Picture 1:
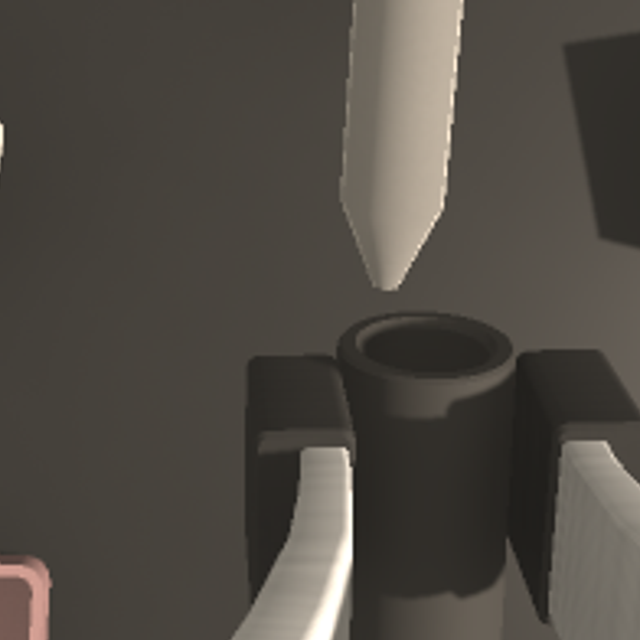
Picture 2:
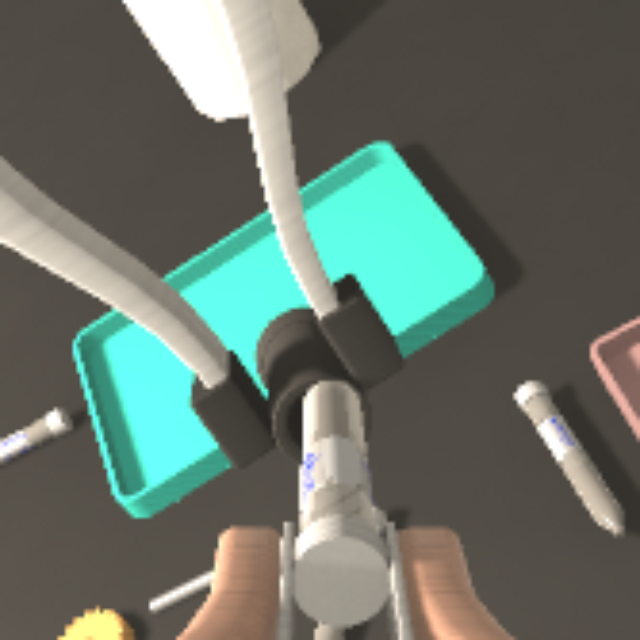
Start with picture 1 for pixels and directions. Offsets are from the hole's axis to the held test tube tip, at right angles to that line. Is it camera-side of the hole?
Yes.

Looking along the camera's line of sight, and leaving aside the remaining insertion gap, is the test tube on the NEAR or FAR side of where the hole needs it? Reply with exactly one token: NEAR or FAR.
NEAR

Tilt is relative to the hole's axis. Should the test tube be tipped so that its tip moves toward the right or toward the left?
Its tip should move toward the right.

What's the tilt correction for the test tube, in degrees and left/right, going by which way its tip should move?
3° right

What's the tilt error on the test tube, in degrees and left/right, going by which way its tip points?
3° left

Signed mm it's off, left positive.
4 mm

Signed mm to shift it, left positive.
-4 mm

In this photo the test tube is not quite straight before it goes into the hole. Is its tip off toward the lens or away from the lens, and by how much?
Away from the lens, 5°

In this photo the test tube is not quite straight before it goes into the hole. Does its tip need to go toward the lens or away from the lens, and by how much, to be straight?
Toward the lens, 5°
